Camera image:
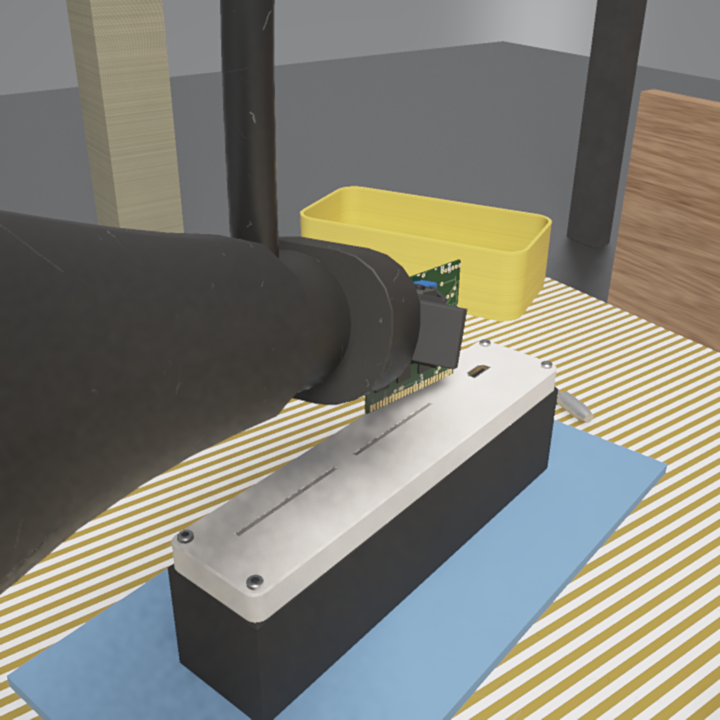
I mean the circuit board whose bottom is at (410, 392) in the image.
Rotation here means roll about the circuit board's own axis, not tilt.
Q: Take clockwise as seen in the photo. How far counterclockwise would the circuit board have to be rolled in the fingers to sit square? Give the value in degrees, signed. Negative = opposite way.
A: +25
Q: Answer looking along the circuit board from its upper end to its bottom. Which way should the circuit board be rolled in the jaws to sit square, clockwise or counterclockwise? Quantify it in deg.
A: counterclockwise, 25°
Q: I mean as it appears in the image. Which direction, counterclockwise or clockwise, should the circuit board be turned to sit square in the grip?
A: counterclockwise
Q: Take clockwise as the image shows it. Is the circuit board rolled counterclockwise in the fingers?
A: no
